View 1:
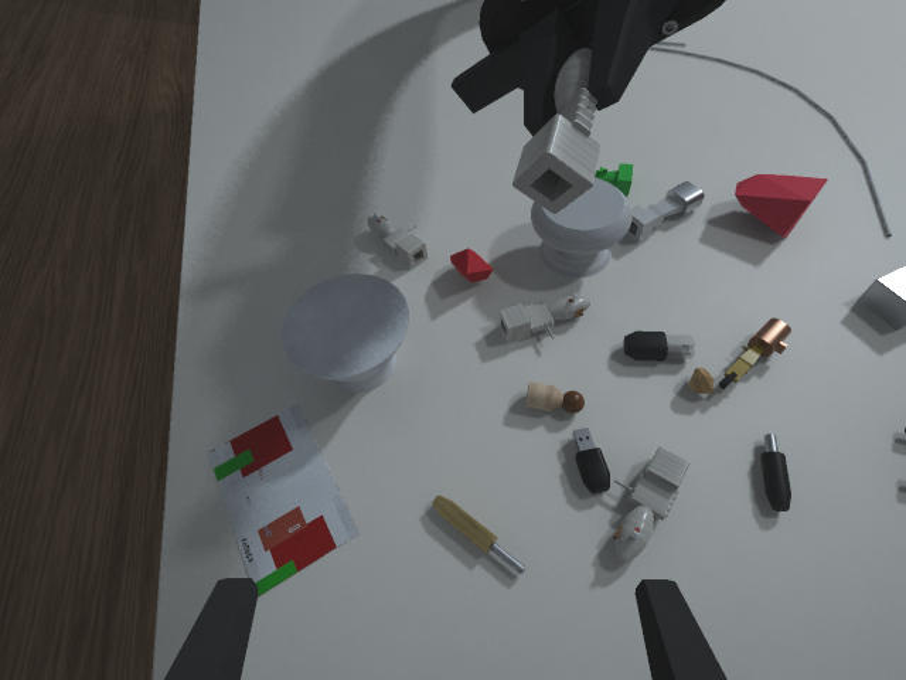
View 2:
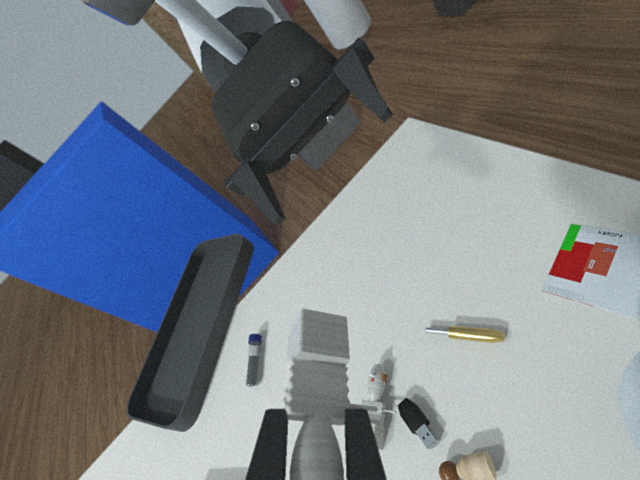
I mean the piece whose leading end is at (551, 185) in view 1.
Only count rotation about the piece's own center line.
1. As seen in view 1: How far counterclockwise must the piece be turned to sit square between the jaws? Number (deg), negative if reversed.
-18
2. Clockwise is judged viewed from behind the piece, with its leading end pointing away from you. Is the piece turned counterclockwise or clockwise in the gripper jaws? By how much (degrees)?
clockwise, 18°
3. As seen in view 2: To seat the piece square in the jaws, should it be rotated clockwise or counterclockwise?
counterclockwise
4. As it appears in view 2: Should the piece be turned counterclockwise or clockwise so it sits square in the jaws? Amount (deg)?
counterclockwise, 18°
